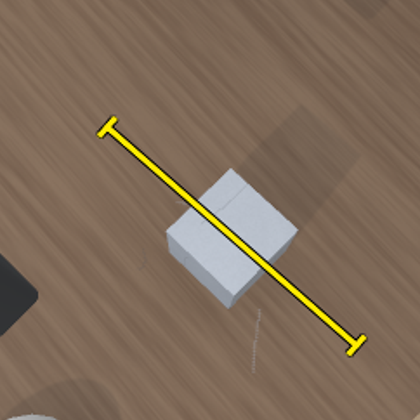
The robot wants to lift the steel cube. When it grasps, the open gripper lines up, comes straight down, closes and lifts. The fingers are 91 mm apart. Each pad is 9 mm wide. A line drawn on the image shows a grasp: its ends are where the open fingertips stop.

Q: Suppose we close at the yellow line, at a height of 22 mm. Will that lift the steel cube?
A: Yes
